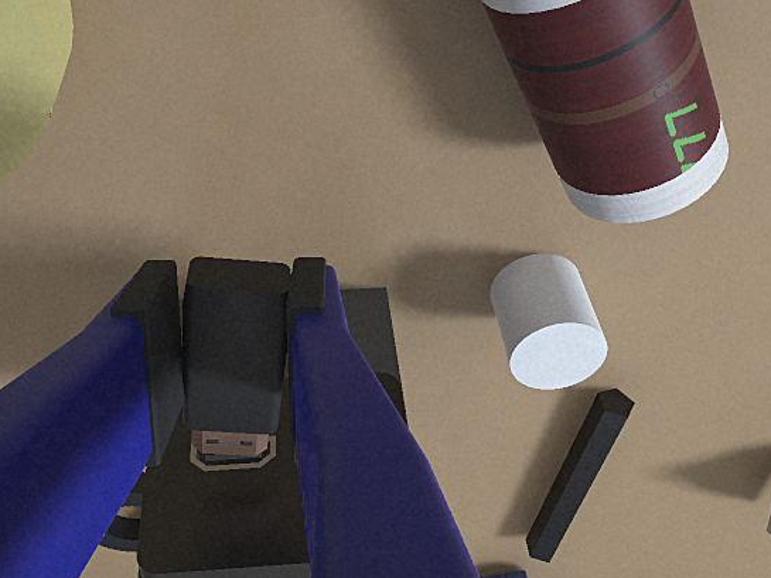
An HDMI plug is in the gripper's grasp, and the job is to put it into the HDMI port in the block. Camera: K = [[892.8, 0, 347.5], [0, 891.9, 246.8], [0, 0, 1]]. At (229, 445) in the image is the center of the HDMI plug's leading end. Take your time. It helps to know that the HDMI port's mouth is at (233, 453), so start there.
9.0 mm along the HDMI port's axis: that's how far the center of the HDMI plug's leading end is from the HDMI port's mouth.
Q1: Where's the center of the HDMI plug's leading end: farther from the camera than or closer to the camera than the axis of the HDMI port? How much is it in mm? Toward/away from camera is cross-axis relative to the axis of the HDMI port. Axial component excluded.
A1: 4.7 mm closer
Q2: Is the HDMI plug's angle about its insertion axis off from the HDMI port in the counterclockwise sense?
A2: No.
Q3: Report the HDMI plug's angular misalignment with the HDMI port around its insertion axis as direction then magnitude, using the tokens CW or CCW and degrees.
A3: CW 3
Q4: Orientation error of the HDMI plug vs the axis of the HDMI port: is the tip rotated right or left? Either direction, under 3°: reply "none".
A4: left
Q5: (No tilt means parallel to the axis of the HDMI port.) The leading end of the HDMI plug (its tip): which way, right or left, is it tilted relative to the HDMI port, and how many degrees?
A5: Left, 7°
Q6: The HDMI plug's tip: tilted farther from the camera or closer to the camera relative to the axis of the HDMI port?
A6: farther
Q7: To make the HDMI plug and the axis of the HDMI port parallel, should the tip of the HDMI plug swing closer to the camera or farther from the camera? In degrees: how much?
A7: 5° closer
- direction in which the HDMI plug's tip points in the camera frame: [-0.12, 0.71, 0.69]
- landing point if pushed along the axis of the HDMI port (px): (234, 473)
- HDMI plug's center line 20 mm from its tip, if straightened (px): (218, 374)
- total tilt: 8°
